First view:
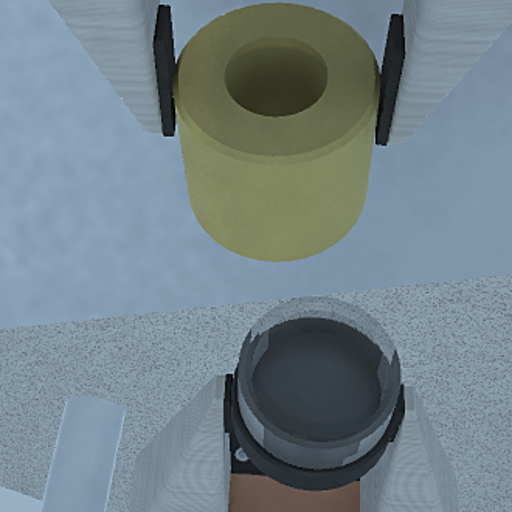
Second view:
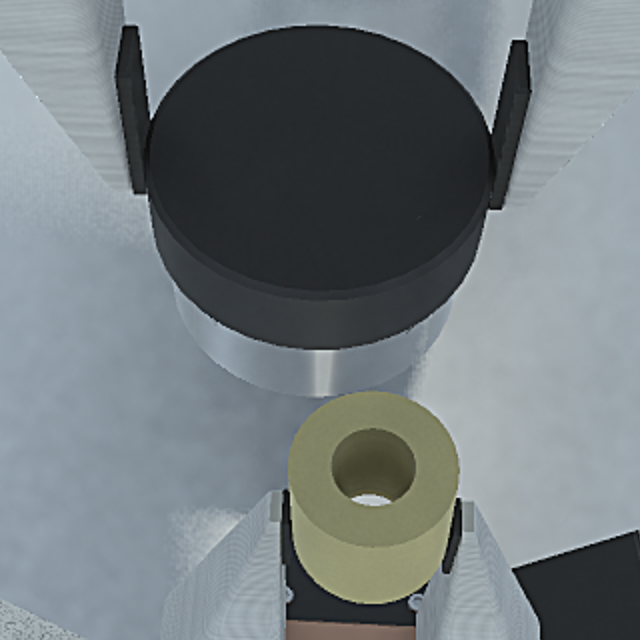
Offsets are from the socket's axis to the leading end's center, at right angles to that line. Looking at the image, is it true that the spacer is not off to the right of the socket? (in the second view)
No
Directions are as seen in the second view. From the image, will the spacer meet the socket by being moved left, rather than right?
Yes
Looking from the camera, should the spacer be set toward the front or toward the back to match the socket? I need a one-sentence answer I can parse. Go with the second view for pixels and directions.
It should be set toward the front.
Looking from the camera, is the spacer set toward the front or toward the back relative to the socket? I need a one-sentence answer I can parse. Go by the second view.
It is set toward the back.
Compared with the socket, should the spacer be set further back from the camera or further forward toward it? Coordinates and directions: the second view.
Further forward
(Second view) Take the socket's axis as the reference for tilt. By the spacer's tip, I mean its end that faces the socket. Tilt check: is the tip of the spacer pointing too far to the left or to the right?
left
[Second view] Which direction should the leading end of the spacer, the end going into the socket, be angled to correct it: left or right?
right
